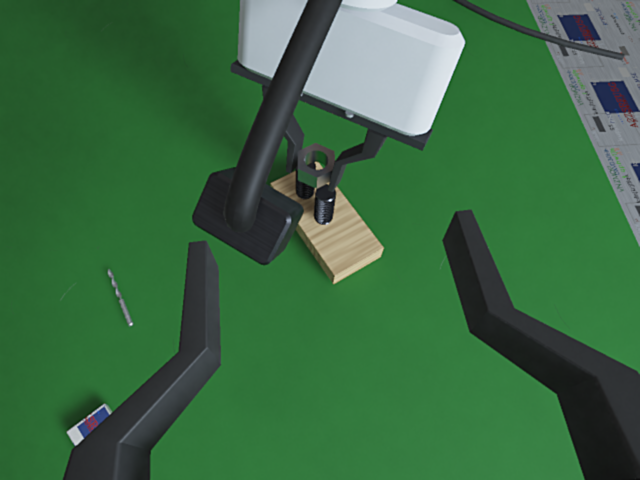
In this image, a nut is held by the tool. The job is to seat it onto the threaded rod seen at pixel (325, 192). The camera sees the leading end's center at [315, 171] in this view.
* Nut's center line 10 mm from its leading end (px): [316, 163]
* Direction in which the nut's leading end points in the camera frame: [-0.04, 0.46, 0.89]
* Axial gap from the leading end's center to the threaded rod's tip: 15 mm
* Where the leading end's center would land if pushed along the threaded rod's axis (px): [315, 183]
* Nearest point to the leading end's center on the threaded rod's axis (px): [327, 180]

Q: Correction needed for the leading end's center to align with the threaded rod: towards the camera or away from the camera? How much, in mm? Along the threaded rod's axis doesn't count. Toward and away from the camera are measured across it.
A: Towards, 7 mm

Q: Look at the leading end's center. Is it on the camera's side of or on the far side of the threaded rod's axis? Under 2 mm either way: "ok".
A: Far side

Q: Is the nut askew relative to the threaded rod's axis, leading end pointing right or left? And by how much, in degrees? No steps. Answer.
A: 0°

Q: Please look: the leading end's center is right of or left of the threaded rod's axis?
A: Left

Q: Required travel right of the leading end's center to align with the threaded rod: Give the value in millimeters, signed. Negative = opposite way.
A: 9
